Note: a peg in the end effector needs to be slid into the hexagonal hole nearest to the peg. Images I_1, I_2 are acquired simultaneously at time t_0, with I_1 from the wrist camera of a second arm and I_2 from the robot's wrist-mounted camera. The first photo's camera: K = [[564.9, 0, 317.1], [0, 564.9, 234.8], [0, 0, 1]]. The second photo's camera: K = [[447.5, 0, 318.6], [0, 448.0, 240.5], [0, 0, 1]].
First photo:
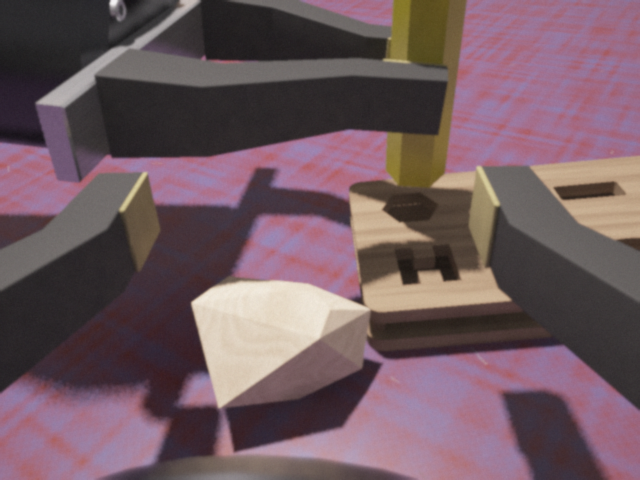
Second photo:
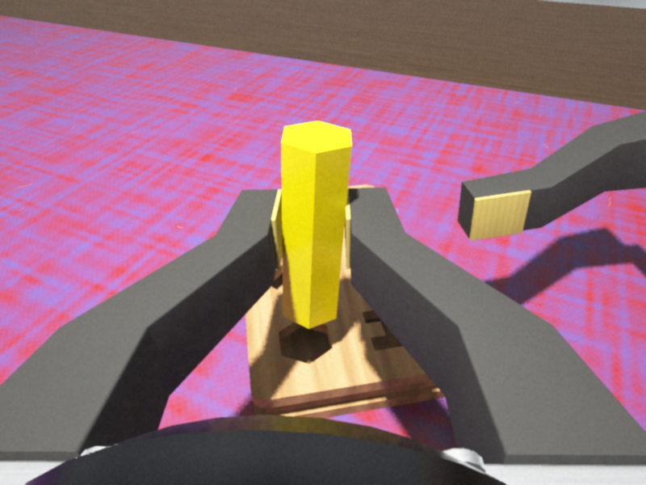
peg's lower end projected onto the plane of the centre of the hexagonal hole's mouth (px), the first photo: [414, 210]
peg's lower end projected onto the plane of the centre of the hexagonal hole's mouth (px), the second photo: [311, 336]
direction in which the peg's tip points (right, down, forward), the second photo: [-0.04, 0.81, 0.59]
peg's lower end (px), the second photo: [310, 306]
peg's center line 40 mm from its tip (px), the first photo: [426, 39]

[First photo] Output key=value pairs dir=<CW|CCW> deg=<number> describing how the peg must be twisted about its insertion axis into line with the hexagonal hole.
dir=CCW deg=11

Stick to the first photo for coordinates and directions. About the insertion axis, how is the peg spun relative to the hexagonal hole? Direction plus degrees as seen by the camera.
CW 11°
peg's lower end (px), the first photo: [414, 172]

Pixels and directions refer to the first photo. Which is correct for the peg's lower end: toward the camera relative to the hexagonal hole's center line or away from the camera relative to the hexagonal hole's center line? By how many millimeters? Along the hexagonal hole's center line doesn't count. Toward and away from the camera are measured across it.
toward, 2 mm

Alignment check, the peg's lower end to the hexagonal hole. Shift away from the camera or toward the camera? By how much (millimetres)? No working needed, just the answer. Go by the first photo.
away, 2 mm

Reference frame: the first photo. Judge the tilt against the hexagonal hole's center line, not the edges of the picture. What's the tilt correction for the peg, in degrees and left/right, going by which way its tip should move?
3° right

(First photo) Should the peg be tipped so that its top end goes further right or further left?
left
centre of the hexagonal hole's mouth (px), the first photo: [410, 207]

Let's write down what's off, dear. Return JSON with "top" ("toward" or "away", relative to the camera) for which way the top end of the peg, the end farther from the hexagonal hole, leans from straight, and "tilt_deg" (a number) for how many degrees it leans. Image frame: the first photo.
{"top": "toward", "tilt_deg": 3}

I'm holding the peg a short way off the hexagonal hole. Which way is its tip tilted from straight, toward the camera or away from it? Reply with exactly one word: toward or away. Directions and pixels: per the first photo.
away
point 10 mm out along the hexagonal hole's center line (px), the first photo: [410, 179]
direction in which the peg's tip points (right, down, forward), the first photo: [0.04, 0.76, 0.65]
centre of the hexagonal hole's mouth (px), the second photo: [305, 339]
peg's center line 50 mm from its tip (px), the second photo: [316, 148]
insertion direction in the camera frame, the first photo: [0.09, 0.80, 0.60]

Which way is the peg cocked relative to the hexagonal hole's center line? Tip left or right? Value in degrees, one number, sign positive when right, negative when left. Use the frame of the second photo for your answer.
-3

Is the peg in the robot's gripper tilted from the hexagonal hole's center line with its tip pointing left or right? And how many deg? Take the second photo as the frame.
left, 3°
